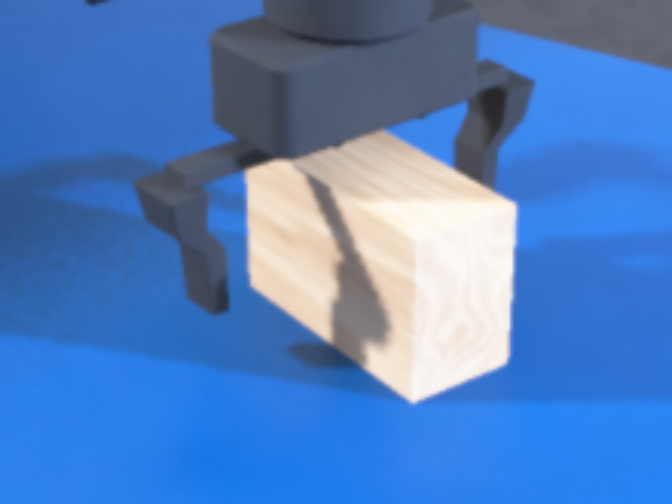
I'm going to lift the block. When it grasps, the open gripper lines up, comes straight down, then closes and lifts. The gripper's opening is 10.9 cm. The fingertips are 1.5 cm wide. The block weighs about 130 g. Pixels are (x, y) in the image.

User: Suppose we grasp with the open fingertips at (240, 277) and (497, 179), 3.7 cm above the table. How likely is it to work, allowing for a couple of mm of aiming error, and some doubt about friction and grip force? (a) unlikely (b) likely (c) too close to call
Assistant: b
